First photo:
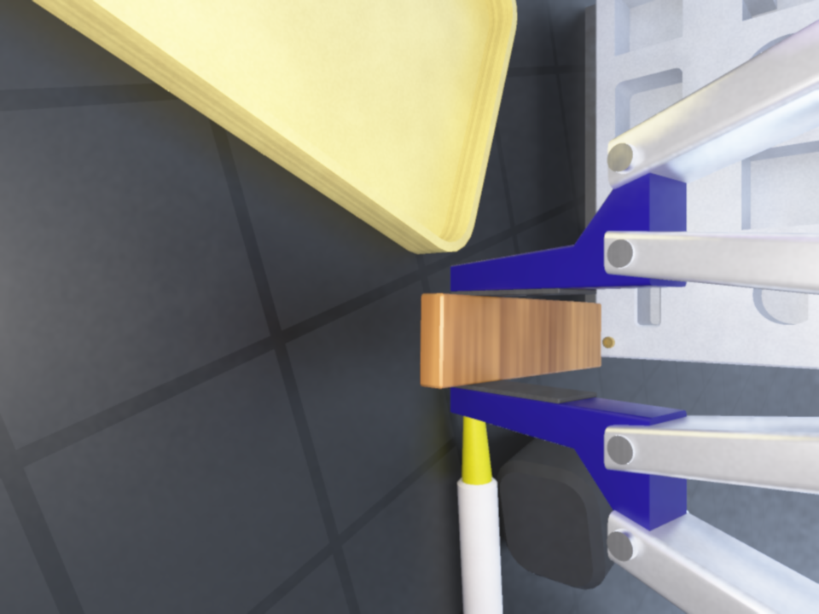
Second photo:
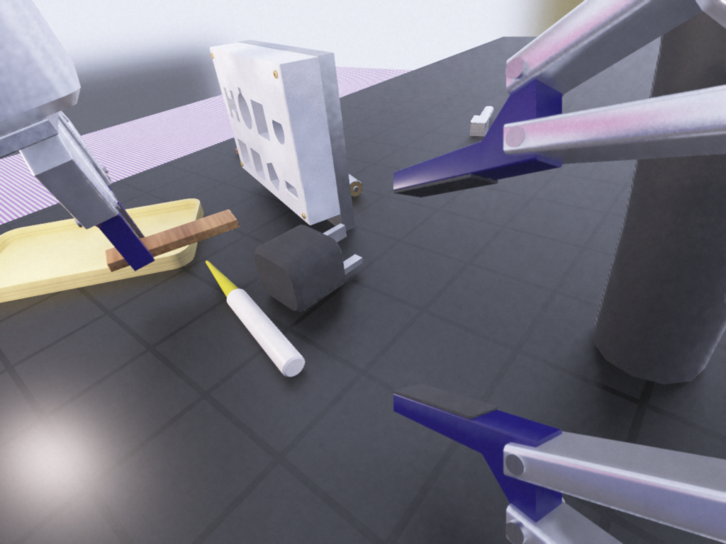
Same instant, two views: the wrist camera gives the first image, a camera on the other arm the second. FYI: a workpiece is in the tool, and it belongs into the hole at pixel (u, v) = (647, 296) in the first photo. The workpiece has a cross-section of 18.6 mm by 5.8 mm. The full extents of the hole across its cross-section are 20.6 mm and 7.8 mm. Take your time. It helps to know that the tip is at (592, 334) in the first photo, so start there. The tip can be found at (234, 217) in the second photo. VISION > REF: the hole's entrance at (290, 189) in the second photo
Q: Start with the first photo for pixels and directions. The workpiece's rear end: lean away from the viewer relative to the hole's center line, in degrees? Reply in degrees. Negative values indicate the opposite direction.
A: +1
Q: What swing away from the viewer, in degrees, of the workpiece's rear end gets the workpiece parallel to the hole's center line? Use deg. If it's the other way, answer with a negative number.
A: -1
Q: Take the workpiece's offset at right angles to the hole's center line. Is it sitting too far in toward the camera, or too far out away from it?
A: Too far out away from it
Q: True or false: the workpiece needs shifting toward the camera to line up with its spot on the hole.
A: True
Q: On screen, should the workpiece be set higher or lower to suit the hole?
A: higher
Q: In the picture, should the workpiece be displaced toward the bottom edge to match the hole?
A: No
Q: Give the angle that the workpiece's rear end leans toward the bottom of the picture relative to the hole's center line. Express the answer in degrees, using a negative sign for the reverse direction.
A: -1
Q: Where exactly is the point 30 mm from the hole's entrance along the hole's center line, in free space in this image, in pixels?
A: (615, 294)
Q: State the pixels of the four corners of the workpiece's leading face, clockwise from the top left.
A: (584, 304), (600, 304), (600, 365), (584, 364)
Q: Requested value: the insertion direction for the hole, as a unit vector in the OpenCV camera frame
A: [0.65, 0.00, 0.76]
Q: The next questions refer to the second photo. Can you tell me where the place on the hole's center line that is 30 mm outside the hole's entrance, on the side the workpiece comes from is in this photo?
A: (250, 202)
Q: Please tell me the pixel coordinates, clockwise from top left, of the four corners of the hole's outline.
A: (284, 180), (295, 189), (298, 199), (286, 190)
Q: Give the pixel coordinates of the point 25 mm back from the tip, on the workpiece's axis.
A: (195, 231)
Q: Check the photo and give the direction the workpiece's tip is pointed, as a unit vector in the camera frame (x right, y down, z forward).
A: [0.85, -0.38, 0.37]
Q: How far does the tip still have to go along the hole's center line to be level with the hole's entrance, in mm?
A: 45.4 mm
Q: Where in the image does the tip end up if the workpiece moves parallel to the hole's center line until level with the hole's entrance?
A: (298, 196)
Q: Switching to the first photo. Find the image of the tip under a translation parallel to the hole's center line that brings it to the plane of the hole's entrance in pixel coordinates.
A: (645, 330)
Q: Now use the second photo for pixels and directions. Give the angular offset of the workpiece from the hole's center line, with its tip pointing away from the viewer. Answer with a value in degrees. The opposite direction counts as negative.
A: -1
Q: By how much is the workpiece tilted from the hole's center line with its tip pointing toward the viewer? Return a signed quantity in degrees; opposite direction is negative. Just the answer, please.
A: +1
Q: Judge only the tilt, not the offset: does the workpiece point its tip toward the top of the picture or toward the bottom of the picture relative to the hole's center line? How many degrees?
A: 0°
